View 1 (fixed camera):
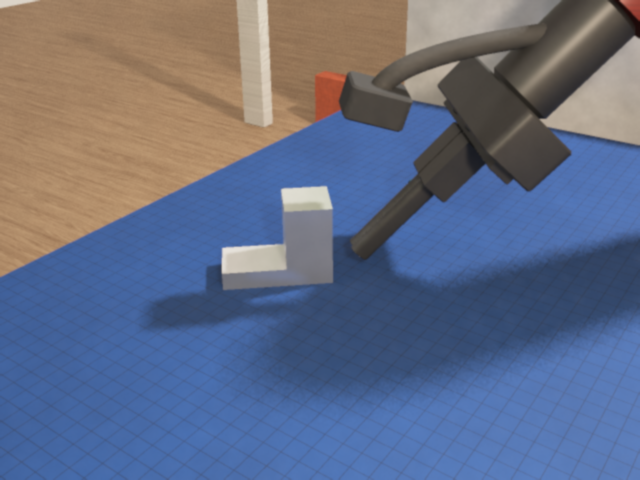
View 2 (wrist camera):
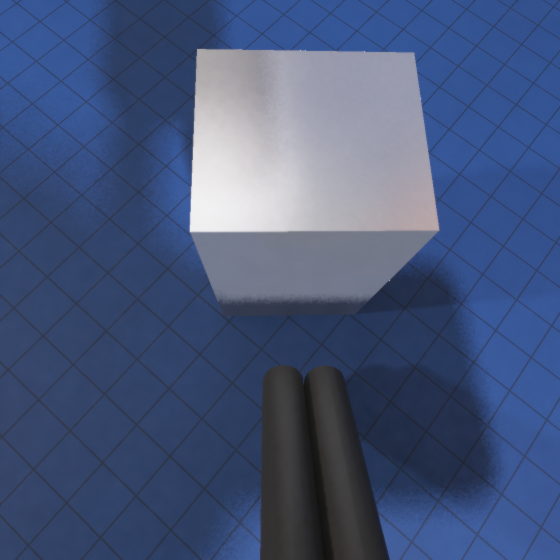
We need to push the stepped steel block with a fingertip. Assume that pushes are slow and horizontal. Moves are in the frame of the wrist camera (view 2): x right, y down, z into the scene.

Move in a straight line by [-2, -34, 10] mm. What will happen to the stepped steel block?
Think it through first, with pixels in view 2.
The push goes from [302, 390] to [293, 250].
In view 2, it goes mostly up.
The center of mass is at [293, 189]. Projected to the push's height, it's at [290, 208].
The push's line passes through the center of mass.
Pushing up, through the center of mass, slides it with almost no turn.
Answer: It slides along with almost no turn.
